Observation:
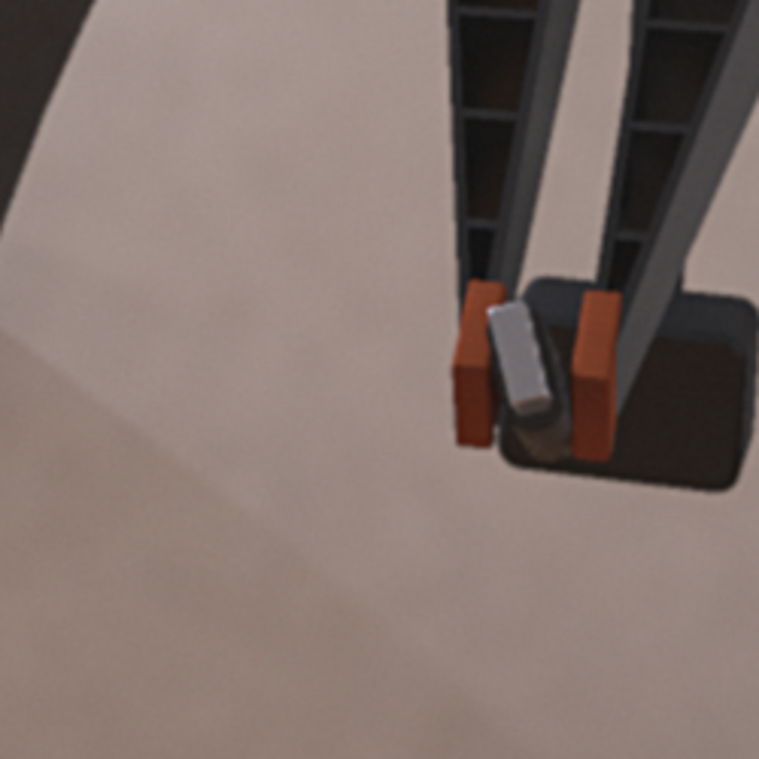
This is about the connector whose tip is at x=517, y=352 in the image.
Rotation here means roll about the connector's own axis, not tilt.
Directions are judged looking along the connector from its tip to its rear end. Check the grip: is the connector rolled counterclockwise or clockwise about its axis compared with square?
counterclockwise
